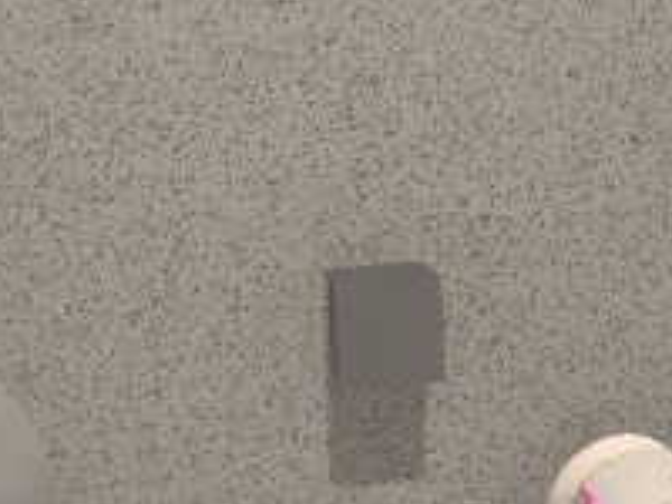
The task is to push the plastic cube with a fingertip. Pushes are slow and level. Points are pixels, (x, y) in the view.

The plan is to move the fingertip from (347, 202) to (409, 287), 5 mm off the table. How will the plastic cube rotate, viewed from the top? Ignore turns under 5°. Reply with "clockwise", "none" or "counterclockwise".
clockwise
